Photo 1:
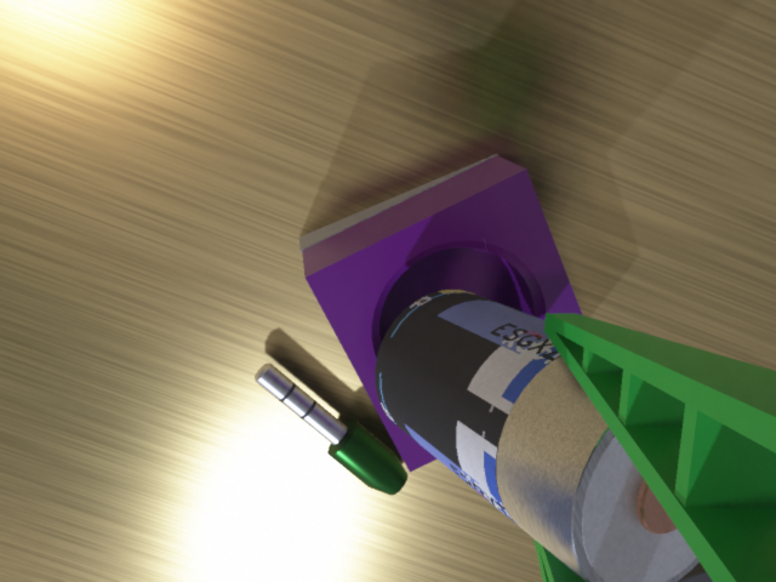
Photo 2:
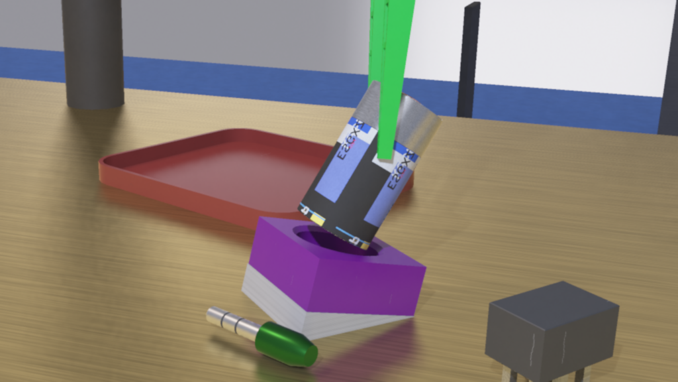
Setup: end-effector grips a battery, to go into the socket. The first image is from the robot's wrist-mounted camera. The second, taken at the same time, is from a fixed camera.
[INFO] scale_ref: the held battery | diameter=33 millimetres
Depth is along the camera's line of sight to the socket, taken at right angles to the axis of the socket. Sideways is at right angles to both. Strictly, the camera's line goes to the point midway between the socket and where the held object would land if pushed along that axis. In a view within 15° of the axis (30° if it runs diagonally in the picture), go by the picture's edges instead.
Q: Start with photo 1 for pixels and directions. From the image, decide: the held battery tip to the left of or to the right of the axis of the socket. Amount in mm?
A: left, 7.3 mm
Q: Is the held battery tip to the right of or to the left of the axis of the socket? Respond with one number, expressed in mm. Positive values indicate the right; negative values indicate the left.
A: -7.3
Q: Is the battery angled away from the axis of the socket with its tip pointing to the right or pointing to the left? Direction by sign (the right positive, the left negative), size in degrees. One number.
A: -18
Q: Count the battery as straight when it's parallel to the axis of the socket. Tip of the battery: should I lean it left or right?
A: Right.
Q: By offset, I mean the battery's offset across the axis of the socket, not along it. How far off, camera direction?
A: 2.9 mm too far from the camera.
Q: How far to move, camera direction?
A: 2.9 mm toward the camera.
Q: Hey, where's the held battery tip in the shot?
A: (443,363)
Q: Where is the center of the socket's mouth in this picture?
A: (460,327)
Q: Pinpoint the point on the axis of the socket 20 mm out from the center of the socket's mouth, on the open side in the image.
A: (485,365)
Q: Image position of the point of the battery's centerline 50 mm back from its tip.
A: (609,459)
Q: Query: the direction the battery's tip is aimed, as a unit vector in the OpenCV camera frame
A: [-0.44, -0.20, 0.88]
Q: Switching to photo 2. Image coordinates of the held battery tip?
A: (331,229)
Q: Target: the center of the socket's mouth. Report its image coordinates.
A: (338,240)
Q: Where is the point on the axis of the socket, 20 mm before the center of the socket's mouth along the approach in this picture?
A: (349,194)
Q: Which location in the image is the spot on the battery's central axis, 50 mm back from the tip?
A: (394,123)
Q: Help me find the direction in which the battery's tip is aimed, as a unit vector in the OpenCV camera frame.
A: [-0.51, 0.86, 0.04]
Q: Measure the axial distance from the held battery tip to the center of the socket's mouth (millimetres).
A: 5.2 mm
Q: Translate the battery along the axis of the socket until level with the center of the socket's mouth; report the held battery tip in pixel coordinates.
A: (328,241)
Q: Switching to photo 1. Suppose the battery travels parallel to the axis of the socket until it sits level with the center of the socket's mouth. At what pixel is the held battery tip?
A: (438,354)
